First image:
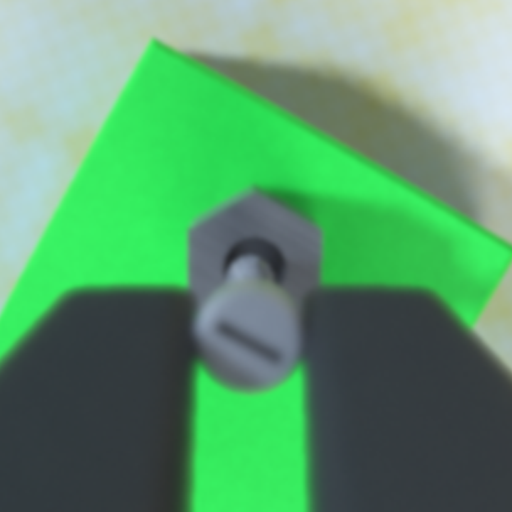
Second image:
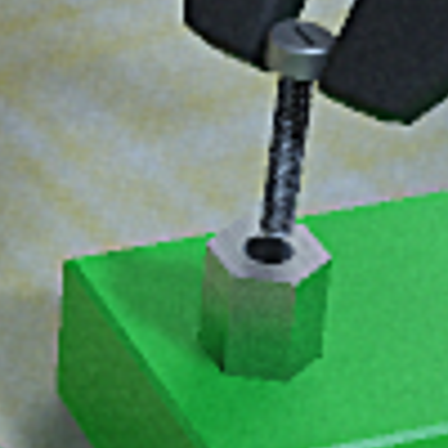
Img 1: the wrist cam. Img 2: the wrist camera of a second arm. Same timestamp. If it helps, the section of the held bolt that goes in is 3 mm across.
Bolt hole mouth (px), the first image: [254, 268]
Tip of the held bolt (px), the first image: [249, 277]
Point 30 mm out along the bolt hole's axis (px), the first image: [257, 349]
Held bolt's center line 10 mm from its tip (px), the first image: [249, 308]
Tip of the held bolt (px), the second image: [276, 229]
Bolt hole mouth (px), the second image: [268, 249]
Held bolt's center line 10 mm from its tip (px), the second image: [290, 125]
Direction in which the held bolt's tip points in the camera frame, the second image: [-0.07, 0.91, 0.40]
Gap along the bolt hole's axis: 2.0 mm
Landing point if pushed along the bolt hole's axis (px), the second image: [274, 249]
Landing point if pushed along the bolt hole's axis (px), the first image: [249, 274]
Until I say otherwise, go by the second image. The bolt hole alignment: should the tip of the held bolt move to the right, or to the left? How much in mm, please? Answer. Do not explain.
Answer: 0.5 mm left
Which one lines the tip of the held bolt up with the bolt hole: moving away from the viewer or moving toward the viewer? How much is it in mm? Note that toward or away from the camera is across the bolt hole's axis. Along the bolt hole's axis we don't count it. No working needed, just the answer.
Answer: 0.2 mm toward
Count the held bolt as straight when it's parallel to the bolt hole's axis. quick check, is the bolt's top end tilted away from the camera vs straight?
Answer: yes
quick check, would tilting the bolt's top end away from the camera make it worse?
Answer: yes
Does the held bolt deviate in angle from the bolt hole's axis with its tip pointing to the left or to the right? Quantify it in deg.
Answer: 2 degrees left
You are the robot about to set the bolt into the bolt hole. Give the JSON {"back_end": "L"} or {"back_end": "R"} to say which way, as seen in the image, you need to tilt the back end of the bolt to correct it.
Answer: {"back_end": "L"}
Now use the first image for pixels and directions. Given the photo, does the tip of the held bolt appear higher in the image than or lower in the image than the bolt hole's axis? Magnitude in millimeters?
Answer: 0.4 mm lower
